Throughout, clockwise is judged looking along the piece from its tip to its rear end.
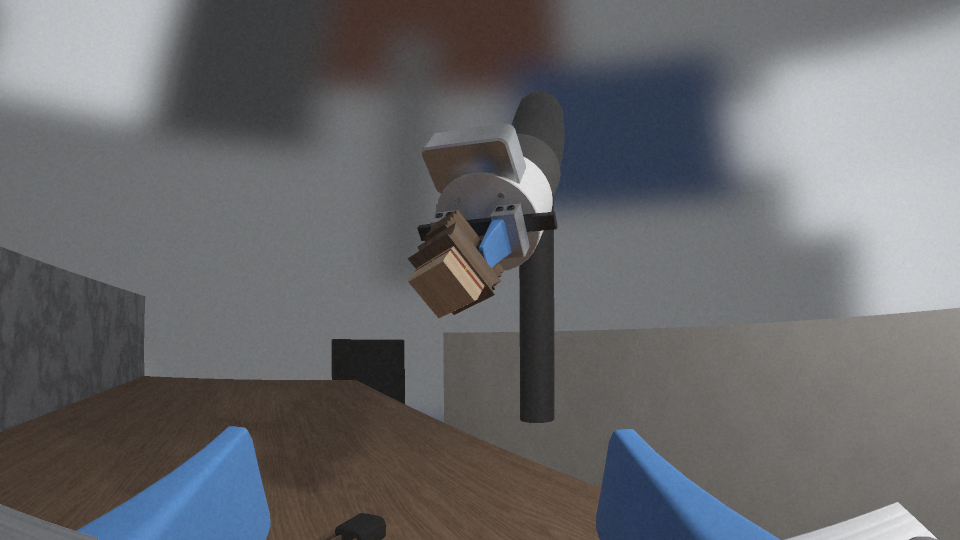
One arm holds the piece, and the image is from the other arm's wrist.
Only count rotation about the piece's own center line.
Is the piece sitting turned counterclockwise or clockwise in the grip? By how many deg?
24° counterclockwise
